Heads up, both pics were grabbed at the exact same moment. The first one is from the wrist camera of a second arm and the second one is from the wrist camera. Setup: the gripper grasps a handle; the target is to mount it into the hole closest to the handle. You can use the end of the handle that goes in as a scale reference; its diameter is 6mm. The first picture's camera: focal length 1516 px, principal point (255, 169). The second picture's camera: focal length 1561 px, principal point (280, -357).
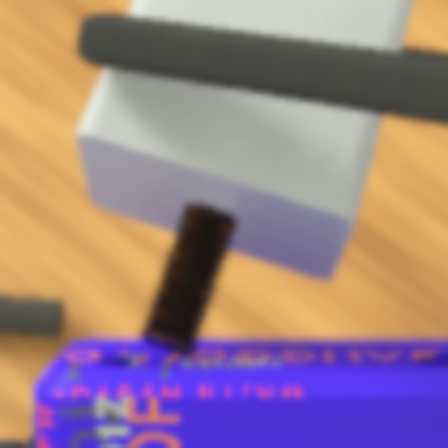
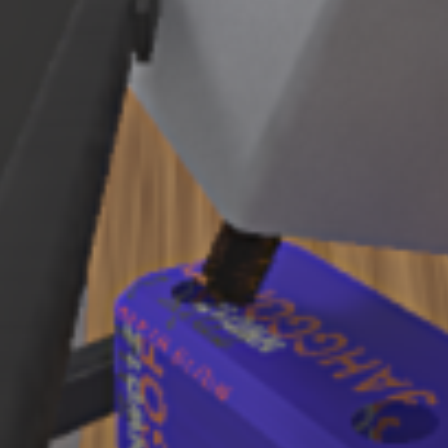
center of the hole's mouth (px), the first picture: (131, 360)
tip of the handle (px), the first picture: (166, 346)
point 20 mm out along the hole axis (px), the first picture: (130, 153)
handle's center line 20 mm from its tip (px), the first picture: (230, 158)
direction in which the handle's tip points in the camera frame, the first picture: [-0.31, 0.91, -0.28]
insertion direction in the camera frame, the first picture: [0.00, 1.00, 0.04]
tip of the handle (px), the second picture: (226, 288)
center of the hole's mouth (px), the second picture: (207, 290)
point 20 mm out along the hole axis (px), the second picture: (200, 81)
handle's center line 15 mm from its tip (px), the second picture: (290, 147)
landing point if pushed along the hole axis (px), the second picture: (226, 301)
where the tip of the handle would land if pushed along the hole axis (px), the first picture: (166, 359)

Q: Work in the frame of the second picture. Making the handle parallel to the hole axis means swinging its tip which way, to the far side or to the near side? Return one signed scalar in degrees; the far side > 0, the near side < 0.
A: -8

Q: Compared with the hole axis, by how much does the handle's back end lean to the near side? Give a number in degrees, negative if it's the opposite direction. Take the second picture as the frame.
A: 8

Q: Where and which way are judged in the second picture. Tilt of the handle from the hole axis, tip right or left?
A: left

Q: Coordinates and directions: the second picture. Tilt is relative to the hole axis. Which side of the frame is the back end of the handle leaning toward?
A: Right

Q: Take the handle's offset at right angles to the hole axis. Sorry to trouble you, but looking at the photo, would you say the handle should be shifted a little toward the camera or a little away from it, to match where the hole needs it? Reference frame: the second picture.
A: away

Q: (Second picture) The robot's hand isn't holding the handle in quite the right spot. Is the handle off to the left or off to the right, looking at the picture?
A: It's off to the right.

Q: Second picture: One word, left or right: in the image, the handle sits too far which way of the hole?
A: right

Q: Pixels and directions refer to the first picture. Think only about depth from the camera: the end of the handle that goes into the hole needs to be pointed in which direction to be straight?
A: Away from the camera

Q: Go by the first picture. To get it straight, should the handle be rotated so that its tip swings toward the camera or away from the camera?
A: Away from the camera

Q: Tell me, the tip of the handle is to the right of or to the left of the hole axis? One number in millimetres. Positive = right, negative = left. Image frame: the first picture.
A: 3.4
